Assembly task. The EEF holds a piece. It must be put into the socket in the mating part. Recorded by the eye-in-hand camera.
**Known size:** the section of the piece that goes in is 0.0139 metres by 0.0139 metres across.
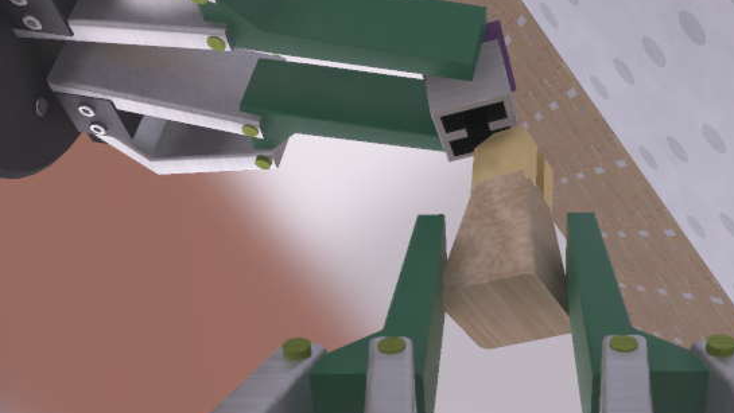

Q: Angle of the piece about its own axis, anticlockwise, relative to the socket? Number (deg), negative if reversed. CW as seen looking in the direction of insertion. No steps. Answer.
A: 15
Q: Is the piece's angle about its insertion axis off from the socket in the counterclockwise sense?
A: Yes.
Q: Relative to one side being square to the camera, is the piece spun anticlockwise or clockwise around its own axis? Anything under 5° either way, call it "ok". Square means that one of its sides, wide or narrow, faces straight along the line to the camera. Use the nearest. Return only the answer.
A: anticlockwise
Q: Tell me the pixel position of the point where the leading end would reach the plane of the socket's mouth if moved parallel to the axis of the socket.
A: [512, 127]
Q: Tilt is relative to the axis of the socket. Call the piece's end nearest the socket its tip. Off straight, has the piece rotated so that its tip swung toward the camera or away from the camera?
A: Away from the camera
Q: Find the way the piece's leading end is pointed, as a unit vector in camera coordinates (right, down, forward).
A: [0.06, -0.84, 0.54]
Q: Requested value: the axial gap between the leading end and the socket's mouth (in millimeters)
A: 3.7
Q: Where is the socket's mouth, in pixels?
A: [478, 129]
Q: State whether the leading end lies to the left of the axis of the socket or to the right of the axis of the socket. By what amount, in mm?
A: 8.2 mm right
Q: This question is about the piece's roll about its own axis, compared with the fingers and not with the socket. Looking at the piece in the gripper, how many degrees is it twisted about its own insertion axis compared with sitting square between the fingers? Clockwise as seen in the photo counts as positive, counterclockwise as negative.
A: -25°
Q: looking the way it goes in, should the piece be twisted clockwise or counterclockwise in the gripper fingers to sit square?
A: clockwise
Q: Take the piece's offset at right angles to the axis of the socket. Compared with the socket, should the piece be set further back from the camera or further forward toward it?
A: Further forward
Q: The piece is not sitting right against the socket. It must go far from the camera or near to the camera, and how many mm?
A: Near to the camera, by 1.8 mm.
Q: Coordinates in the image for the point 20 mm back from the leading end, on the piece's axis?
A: [511, 204]
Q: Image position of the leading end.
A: [514, 139]
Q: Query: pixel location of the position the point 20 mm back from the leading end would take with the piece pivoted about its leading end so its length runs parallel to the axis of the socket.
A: [529, 205]
